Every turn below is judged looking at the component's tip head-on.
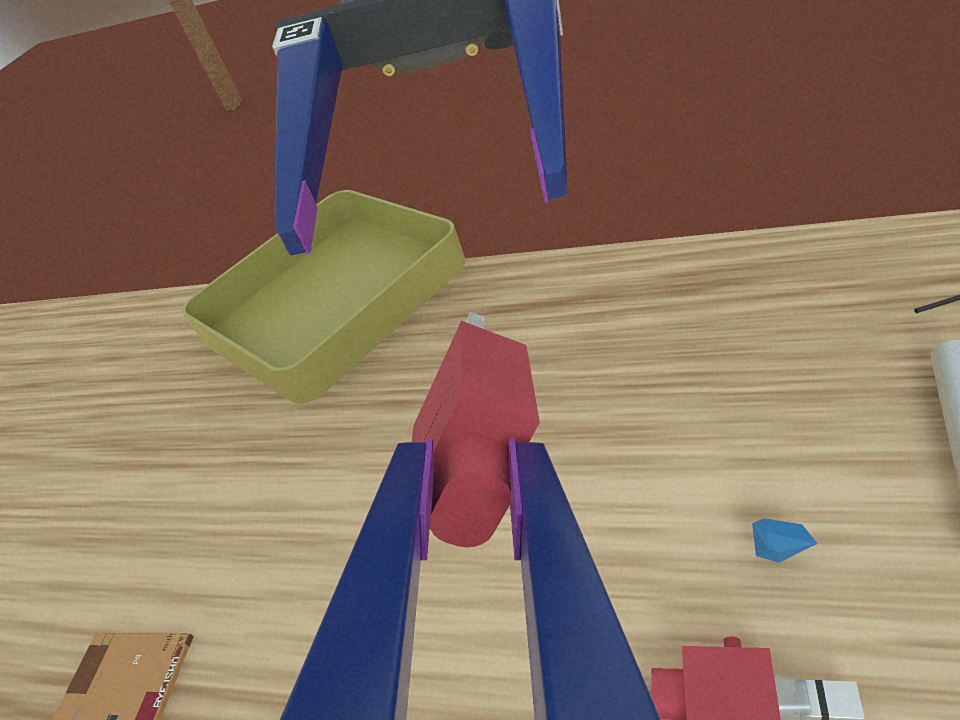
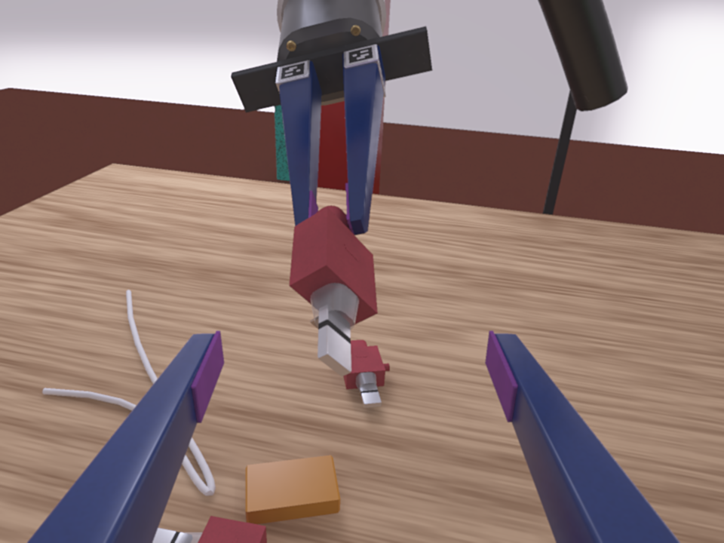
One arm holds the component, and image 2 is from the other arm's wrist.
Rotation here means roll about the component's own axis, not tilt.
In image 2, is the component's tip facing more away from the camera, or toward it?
Toward

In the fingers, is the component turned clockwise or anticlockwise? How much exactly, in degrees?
Anticlockwise, 22.7°
